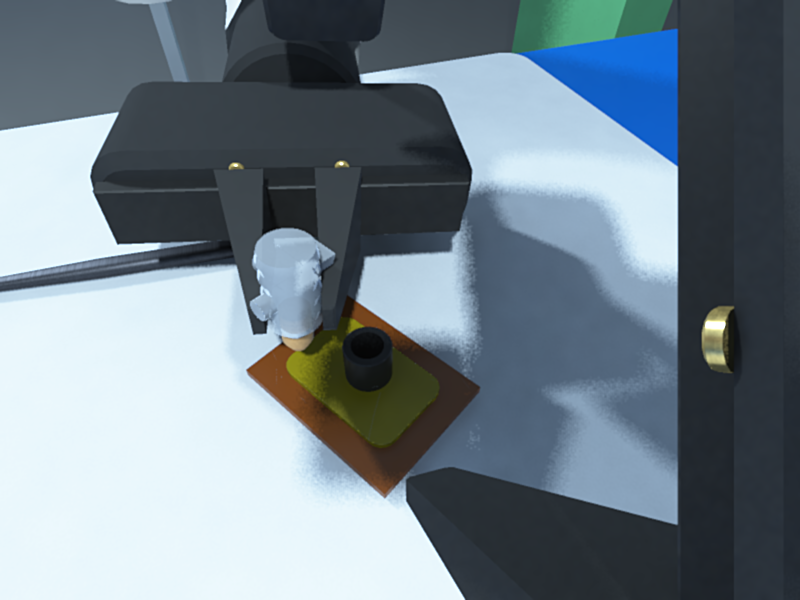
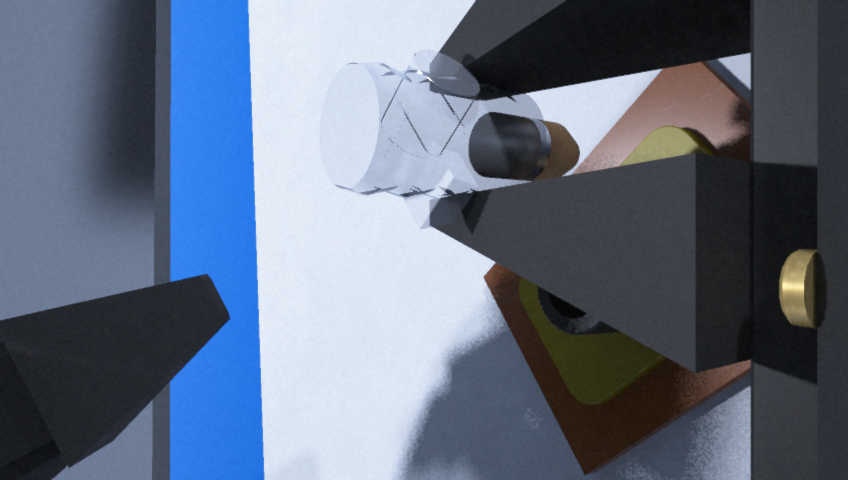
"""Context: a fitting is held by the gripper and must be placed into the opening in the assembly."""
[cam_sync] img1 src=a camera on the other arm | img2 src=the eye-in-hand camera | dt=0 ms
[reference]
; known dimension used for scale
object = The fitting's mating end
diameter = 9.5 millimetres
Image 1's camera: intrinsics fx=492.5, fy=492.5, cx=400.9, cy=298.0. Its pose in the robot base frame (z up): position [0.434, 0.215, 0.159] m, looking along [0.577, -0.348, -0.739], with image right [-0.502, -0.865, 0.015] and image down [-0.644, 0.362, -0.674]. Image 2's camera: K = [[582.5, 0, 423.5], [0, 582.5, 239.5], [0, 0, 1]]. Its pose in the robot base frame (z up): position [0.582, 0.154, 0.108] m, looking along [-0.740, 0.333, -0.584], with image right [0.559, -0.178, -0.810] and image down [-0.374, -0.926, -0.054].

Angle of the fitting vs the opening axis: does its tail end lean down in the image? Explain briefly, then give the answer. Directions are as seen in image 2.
Tip at (566, 154)
30 mm back along its center line: (415, 135)
If it were straight, that would be at (415, 123)
The difference has a component of 12.3 px down in the image
At about 7.62 px/mm, that's 12.3 / 7.62 = 1.6 mm
Its tail end leans asin(1.6 / 30) = 3° that way, so its tip points up in the image
Final answer: yes
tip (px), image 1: (299, 344)
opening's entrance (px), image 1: (367, 345)
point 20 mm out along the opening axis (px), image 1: (364, 304)
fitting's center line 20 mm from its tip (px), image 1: (293, 301)
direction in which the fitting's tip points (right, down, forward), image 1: [-0.07, 0.68, 0.73]
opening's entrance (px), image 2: (571, 285)
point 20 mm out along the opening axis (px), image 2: (481, 284)
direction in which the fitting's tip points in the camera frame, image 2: [0.81, 0.00, 0.58]
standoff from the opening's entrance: 3.3 mm
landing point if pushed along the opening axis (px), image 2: (579, 157)
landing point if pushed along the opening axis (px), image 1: (300, 350)
